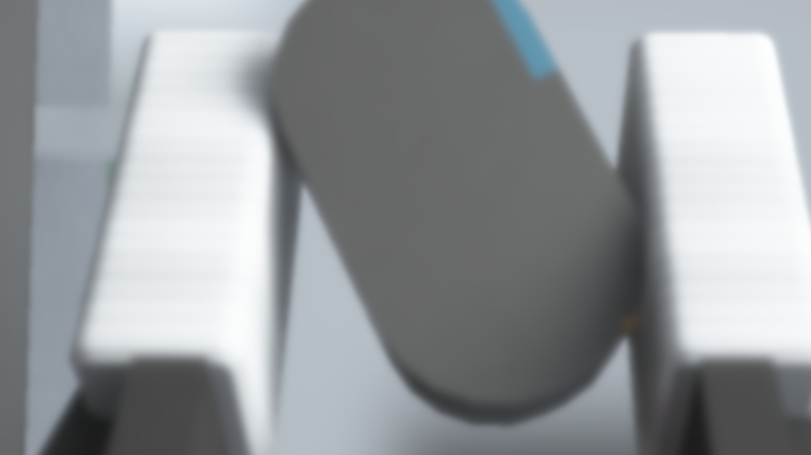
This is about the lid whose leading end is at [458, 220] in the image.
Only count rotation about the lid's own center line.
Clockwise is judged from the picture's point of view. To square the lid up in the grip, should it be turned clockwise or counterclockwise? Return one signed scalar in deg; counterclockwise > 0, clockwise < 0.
-26
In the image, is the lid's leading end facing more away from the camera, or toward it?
Away
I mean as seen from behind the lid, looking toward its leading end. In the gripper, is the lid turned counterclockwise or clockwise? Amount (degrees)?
Counterclockwise, 26 degrees
